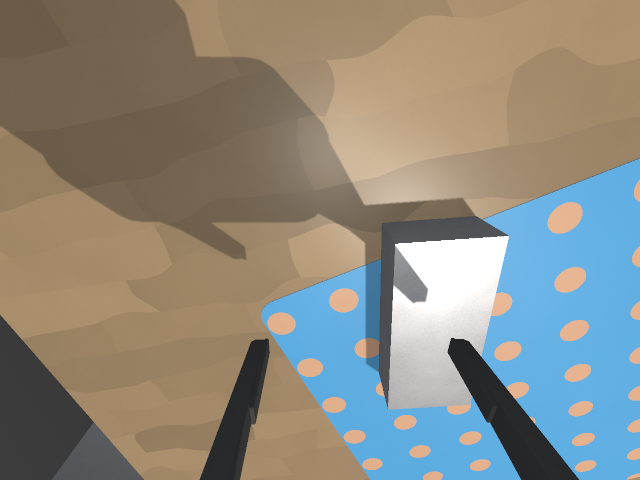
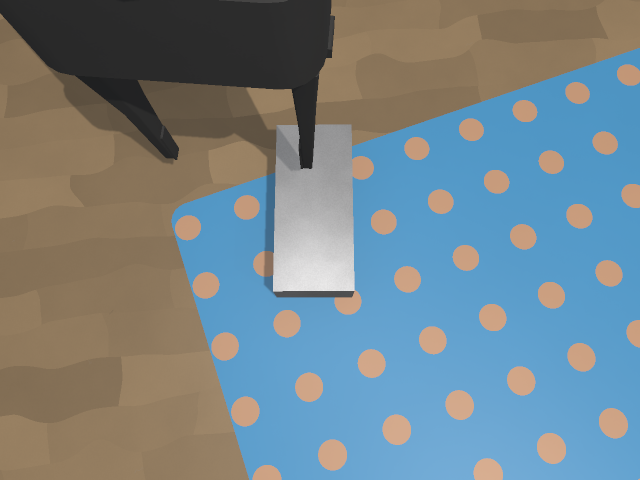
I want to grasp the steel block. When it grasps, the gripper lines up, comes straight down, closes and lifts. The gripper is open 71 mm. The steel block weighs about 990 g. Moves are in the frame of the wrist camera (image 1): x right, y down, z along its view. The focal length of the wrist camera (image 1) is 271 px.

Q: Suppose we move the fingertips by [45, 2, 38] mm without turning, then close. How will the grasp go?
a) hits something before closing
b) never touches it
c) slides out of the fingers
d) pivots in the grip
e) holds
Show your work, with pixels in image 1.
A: Open fingertips: [366, 321] and [498, 321]
Their height above the table: 14 mm
Way in: clear.
The fingers overlap it by 11 mm from their tips.
Width at the pads: 47 mm
Once gripped, the pads press on it about 5° from head-on.
Weight: about 990 g
Center of mass: [428, 319], 1 mm horizontally from the middle of where it's gripped
The pads can hold that.
Answer: e

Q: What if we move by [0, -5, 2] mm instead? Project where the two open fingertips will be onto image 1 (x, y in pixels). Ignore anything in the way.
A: [270, 330] and [446, 330]

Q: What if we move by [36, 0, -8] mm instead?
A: [363, 354] and [557, 353]
